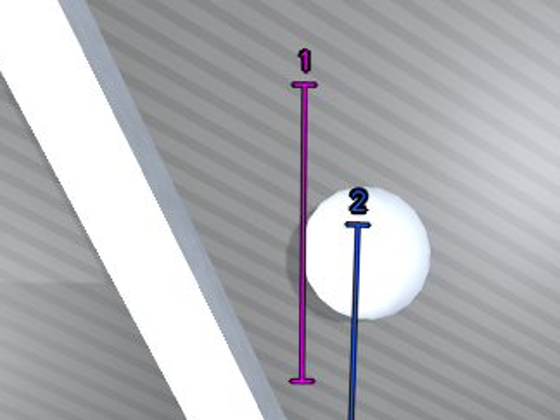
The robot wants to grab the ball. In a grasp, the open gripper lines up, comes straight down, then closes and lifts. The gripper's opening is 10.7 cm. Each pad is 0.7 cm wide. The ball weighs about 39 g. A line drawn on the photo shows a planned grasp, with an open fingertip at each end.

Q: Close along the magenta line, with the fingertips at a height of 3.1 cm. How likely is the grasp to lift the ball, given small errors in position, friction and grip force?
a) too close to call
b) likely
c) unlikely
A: c
